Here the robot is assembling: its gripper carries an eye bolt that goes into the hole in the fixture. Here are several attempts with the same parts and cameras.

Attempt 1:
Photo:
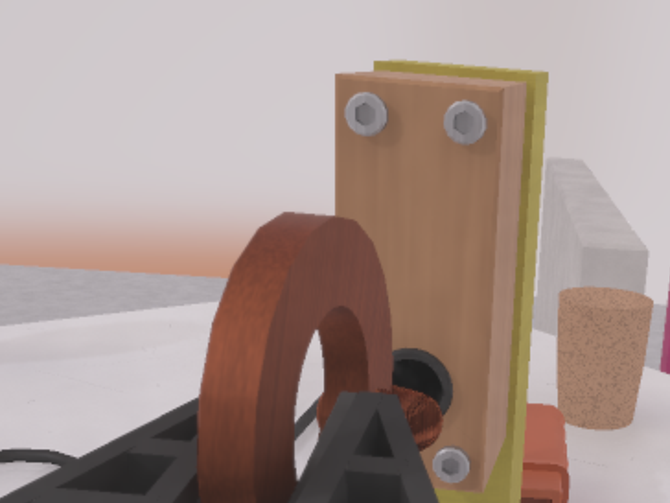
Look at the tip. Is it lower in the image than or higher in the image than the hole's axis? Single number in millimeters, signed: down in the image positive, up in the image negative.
2.4
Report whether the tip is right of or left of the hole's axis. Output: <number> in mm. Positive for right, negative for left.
2.5
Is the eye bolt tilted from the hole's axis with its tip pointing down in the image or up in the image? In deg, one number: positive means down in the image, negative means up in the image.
21

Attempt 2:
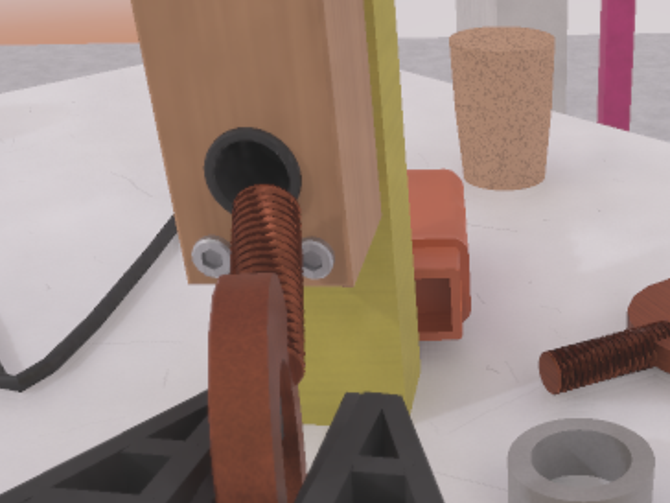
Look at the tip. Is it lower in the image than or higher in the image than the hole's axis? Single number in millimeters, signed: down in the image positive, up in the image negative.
3.5
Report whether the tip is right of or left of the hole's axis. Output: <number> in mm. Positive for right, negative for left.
2.6
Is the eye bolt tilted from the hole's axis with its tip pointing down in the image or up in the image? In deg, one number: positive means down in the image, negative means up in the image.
-19

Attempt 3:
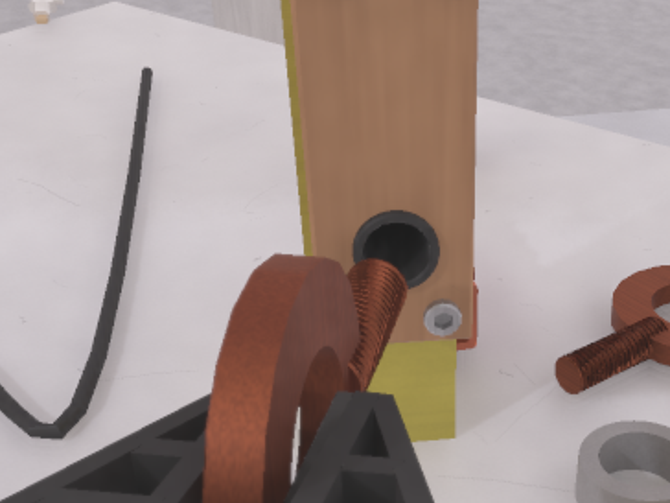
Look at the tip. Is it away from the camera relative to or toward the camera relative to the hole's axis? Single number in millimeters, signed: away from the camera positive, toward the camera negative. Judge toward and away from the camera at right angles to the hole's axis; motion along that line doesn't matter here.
0.1
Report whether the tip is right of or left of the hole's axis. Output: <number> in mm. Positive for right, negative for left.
-4.1
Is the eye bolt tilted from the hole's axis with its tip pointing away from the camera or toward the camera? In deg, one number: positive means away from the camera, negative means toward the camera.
8
